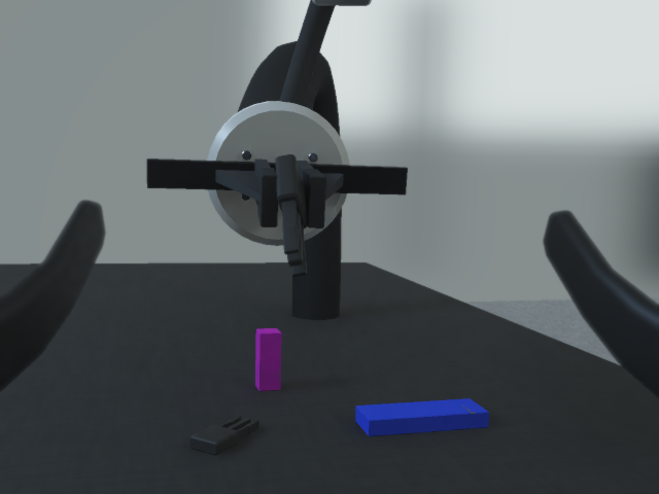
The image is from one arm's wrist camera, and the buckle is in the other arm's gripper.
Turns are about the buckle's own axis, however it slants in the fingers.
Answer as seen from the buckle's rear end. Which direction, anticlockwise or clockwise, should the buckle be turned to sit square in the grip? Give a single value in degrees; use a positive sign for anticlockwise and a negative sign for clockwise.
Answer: +17
